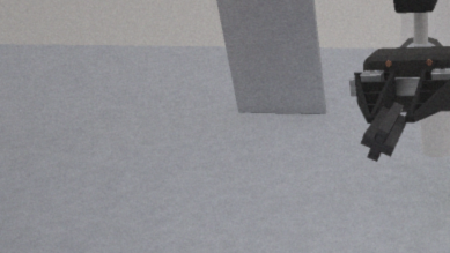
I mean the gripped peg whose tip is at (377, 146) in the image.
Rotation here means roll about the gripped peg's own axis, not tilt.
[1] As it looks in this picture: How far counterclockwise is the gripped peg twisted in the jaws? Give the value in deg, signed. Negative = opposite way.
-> -25.3
